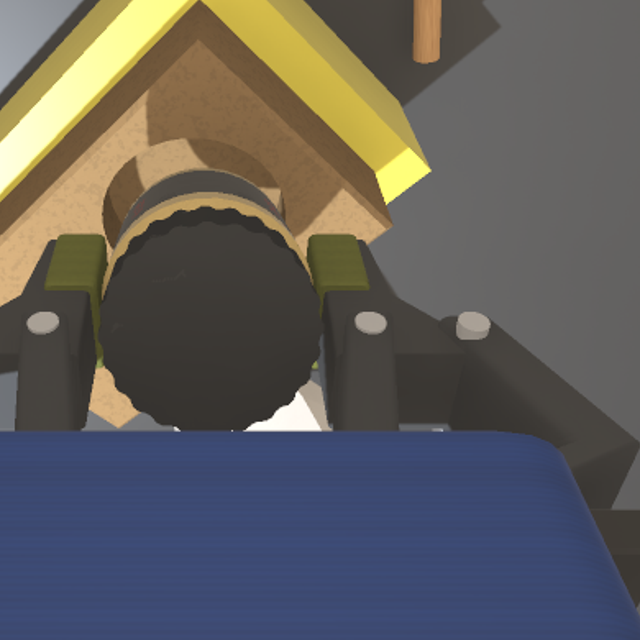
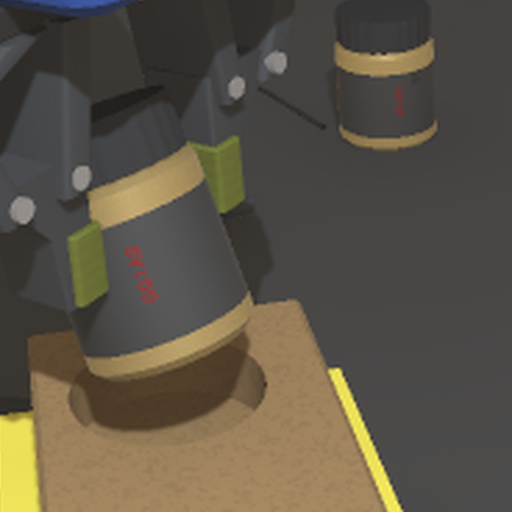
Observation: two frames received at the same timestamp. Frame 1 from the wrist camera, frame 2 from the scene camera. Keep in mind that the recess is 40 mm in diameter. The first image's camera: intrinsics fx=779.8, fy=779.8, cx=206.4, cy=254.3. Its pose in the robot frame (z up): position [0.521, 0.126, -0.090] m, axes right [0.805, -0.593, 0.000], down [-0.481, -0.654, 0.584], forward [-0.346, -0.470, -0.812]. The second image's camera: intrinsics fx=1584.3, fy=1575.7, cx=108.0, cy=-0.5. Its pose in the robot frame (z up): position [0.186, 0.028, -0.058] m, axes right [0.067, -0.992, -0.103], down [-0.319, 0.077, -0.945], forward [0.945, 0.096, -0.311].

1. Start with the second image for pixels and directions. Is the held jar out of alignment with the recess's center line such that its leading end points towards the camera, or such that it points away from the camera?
towards
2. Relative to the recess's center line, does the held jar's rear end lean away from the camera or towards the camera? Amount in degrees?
away, 16°
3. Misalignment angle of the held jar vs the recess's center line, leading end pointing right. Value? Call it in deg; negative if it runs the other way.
15
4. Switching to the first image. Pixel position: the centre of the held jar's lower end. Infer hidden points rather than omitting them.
(203, 250)
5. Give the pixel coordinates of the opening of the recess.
(193, 220)
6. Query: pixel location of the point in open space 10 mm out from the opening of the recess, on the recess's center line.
(193, 246)
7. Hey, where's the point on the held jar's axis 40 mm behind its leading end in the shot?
(209, 311)
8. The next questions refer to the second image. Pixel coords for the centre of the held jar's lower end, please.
(174, 345)
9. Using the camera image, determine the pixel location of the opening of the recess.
(167, 388)
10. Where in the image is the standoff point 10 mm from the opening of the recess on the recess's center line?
(162, 345)
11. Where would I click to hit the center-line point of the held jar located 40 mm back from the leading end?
(104, 160)
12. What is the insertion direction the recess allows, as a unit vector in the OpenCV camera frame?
[0.10, 0.94, 0.31]
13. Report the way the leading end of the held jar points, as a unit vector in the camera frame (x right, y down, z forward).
[0.35, 0.93, 0.04]
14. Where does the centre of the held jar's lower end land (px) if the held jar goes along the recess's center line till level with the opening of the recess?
(178, 385)
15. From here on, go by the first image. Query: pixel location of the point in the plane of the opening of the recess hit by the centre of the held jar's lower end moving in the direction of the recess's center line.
(203, 225)
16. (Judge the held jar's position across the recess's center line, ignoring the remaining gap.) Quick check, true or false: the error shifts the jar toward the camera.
False
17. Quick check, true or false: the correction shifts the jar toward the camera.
True
